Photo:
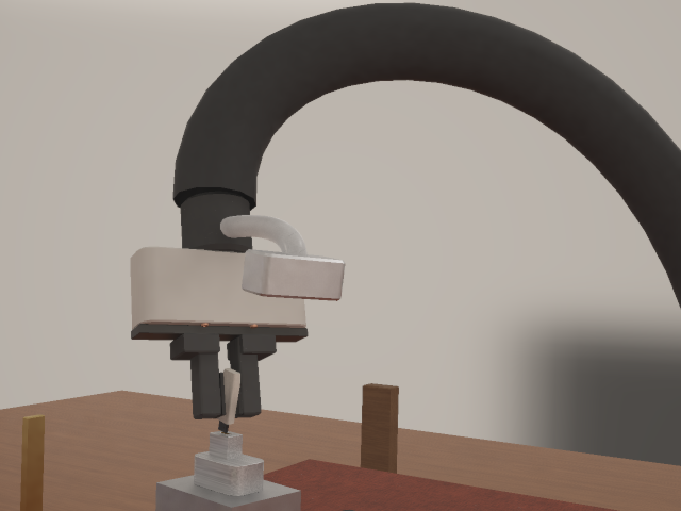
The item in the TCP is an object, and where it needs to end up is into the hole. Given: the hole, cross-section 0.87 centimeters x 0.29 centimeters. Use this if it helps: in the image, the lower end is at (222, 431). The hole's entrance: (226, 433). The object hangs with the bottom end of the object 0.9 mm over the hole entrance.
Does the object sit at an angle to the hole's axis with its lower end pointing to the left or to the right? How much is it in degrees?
7 degrees left
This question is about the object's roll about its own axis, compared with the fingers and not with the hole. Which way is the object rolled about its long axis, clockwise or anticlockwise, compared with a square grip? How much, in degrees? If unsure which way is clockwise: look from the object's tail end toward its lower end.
Hard to tell from this view: probably between 14 degrees clockwise and 24 degrees anticlockwise. I'd look again from closer, or from another side.
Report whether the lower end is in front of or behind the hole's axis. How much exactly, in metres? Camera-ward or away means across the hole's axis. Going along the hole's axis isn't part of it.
Unclear from this view: probably between 0.0040 m in front and 0.0100 m behind. A closer look or another angle would help.
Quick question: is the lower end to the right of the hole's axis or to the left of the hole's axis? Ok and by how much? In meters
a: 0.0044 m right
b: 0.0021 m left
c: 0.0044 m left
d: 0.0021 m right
b
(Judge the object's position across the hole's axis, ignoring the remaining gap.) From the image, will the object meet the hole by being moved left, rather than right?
No
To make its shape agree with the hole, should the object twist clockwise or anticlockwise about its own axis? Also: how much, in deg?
Unclear from this view: somewhere between 26 degrees clockwise and 12 degrees anticlockwise. I'd look again from closer, or from another side.
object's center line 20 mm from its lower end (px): (227, 401)
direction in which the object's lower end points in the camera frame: [-0.17, 0.98, 0.12]
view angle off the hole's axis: 79 degrees
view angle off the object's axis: 71 degrees
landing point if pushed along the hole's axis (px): (222, 432)
